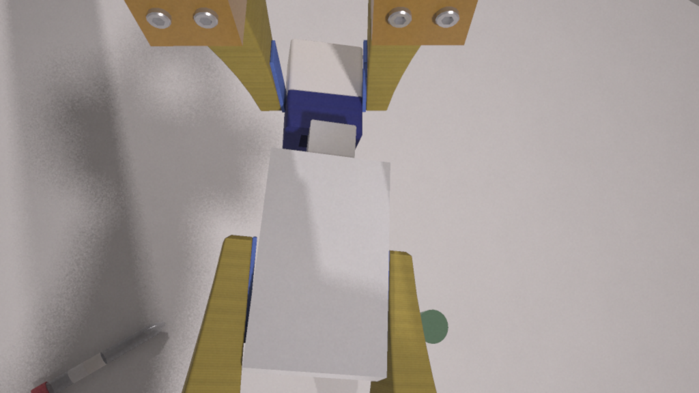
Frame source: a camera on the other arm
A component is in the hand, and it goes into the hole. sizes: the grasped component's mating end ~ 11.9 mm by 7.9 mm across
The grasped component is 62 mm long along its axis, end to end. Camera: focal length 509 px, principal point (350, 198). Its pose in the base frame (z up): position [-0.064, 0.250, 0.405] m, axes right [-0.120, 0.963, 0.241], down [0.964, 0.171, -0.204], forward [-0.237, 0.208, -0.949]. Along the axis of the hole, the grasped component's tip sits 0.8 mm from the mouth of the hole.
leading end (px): (331, 130)
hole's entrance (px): (320, 142)
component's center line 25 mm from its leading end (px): (325, 216)
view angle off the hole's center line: 65 deg
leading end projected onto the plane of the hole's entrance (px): (331, 127)
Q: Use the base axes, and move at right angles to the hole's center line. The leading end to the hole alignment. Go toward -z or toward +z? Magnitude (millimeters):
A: 10.2 mm -z
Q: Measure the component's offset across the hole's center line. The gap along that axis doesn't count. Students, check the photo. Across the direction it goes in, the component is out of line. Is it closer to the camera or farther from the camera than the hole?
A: Closer
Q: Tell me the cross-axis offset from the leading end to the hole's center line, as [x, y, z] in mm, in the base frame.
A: [1.2, -0.9, -10.2]
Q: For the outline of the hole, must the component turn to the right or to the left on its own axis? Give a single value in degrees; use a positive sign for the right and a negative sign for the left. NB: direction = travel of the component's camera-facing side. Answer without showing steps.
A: +1
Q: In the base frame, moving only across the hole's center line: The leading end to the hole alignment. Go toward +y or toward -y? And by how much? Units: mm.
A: 0.9 mm -y
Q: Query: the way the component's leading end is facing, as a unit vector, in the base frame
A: [-0.98, -0.02, -0.20]
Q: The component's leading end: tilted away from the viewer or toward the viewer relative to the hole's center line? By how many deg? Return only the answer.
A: 6 deg away
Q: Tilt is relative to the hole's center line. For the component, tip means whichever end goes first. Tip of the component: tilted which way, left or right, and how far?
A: 3° to the right
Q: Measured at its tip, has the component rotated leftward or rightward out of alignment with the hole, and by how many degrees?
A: Rightward, 3°
